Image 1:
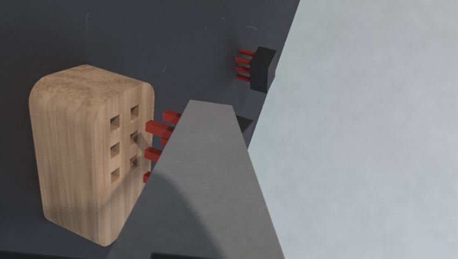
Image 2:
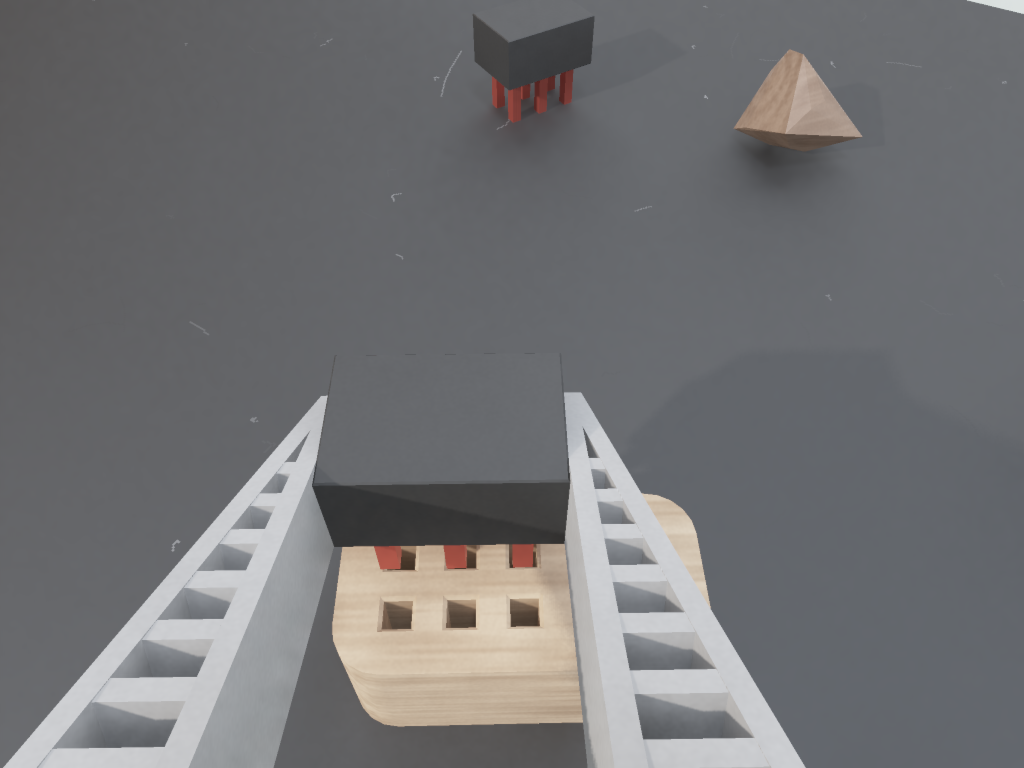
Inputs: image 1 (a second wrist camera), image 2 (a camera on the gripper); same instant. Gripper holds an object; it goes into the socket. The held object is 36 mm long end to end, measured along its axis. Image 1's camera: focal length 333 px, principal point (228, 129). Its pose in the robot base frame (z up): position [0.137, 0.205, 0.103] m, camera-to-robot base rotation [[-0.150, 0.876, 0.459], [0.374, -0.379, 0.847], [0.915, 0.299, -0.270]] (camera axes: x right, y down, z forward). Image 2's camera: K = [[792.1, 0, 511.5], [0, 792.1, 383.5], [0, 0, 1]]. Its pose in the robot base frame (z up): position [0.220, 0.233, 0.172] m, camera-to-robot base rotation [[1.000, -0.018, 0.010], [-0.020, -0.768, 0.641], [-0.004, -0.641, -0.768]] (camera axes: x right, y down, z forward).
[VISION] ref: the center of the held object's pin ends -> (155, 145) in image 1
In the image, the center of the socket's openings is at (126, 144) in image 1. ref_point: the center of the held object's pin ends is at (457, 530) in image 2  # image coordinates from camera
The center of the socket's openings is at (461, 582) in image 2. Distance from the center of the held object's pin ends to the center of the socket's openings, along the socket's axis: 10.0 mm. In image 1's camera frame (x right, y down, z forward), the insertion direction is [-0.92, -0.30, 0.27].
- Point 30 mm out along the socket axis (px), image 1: (191, 169)
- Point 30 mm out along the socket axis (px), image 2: (452, 500)
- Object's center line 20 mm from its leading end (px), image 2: (451, 470)
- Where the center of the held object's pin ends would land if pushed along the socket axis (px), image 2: (460, 555)
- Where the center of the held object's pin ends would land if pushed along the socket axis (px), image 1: (134, 138)

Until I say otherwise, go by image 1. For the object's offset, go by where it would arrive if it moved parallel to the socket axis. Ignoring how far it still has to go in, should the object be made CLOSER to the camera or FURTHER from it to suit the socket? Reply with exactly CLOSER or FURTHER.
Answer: CLOSER

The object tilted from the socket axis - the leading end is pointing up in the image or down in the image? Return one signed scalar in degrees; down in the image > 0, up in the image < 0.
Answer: 0

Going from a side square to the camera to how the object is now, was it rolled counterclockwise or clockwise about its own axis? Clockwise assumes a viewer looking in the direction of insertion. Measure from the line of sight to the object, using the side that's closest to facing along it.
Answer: Counterclockwise

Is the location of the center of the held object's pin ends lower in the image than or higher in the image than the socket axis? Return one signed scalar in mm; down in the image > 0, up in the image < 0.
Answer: -4

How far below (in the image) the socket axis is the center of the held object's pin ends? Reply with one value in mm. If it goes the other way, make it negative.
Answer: -4

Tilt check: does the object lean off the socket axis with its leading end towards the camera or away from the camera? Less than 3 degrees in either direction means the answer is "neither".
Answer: neither

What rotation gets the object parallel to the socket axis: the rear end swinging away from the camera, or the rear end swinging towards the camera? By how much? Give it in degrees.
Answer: 0 degrees

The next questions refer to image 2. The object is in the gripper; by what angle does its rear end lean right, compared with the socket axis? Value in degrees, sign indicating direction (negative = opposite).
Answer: 0

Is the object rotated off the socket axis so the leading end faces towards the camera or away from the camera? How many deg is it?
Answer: 0 degrees
